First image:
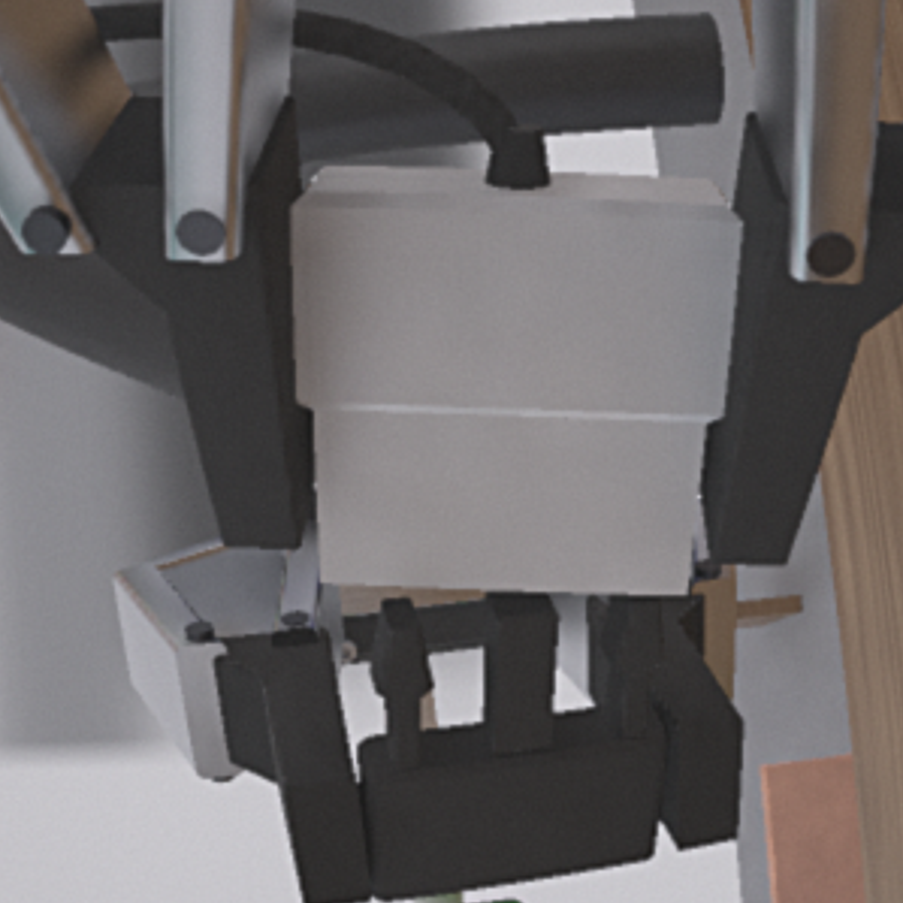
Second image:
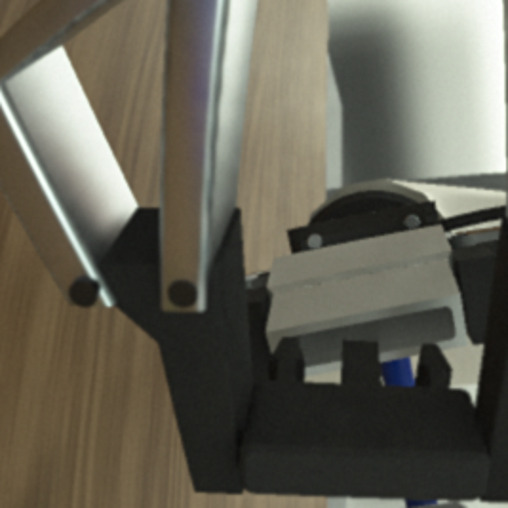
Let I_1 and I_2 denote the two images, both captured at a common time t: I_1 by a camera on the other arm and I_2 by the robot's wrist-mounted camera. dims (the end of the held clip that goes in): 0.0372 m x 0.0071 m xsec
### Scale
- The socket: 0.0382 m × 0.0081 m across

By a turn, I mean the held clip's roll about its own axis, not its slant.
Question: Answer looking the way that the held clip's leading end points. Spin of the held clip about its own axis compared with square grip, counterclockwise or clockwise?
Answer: clockwise
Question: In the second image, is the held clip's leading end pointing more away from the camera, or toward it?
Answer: away
